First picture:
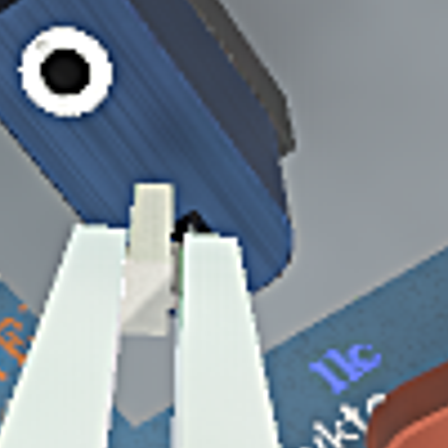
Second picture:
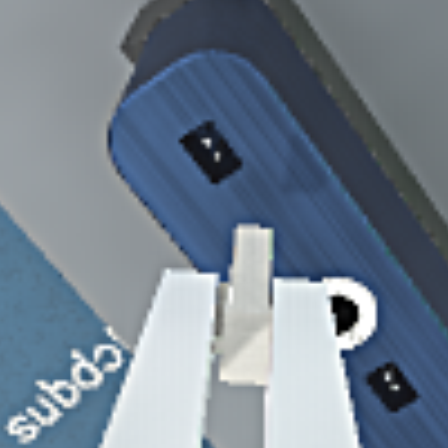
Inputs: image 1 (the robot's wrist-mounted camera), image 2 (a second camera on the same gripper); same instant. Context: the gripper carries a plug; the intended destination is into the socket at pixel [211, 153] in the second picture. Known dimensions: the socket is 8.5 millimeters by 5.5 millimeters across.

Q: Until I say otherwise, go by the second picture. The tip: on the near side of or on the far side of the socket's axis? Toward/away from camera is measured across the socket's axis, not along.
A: far side
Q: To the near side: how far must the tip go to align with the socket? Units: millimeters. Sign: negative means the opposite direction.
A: 9.3
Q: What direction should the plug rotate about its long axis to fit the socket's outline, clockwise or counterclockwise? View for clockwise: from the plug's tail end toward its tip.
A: counterclockwise
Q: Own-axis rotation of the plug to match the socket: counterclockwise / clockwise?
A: counterclockwise
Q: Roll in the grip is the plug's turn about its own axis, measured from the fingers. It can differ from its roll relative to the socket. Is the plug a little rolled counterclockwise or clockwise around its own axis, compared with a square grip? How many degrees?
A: 0.0°
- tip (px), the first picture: (152, 210)
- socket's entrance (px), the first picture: (195, 239)
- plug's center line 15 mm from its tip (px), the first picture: (148, 259)
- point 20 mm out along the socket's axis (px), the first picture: (195, 306)
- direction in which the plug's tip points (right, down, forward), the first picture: [0.01, -0.45, 0.89]
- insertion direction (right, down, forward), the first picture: [0.01, -0.47, 0.88]
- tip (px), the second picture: (252, 252)
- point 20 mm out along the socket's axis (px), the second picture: (202, 208)
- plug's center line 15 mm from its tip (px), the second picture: (248, 306)
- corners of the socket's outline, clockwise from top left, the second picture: (177, 140), (209, 118), (245, 165), (214, 186)
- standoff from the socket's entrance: 11.3 mm
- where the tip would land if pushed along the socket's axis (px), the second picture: (254, 219)
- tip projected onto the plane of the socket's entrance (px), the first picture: (155, 176)
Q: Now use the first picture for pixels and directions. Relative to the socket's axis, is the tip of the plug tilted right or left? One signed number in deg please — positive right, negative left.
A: -0.3
